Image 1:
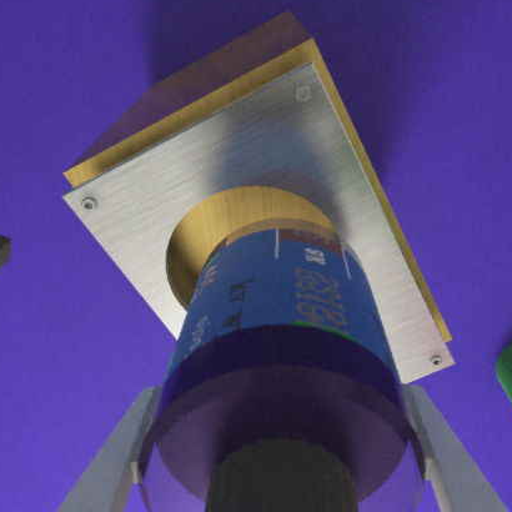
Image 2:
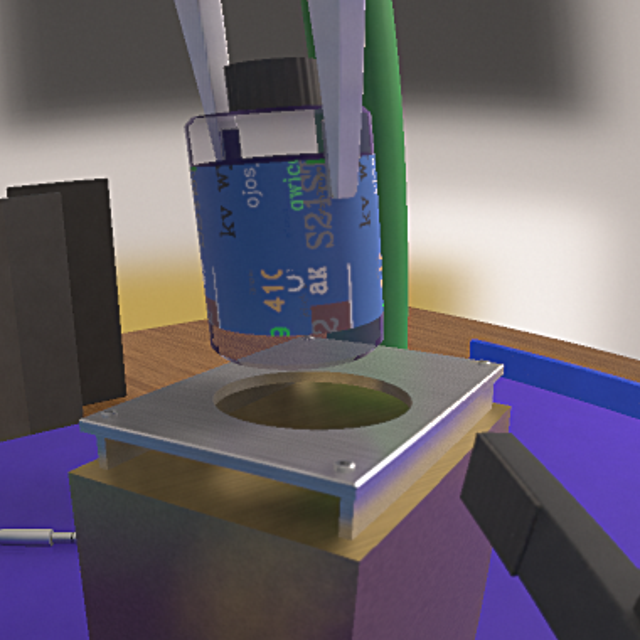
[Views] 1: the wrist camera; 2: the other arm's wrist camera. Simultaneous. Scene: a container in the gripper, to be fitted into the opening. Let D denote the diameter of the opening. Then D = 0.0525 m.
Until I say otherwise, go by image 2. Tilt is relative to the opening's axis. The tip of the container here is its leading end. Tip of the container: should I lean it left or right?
Left.

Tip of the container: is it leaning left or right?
Right.

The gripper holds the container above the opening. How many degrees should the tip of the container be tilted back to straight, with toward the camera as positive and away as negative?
+4.7°

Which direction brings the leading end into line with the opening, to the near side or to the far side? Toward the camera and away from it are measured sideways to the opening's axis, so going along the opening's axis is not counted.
Near side

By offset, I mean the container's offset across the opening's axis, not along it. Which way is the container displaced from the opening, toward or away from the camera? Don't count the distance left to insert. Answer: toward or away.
away

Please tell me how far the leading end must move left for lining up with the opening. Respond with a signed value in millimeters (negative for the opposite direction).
-4.0

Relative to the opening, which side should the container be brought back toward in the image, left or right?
Right

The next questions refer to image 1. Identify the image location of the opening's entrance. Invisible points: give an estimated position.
(255, 268)

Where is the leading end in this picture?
(283, 293)

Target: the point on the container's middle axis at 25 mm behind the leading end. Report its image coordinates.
(282, 349)

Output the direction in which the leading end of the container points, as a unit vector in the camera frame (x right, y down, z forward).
[-0.01, -0.36, 0.93]

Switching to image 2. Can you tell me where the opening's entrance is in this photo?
(312, 396)

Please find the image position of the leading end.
(297, 344)

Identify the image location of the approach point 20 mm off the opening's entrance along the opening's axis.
(312, 320)

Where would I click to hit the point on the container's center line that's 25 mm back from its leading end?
(290, 251)

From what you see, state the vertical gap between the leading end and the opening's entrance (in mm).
12.5

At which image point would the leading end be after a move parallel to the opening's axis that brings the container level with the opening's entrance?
(297, 389)

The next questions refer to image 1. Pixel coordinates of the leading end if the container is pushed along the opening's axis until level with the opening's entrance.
(281, 268)
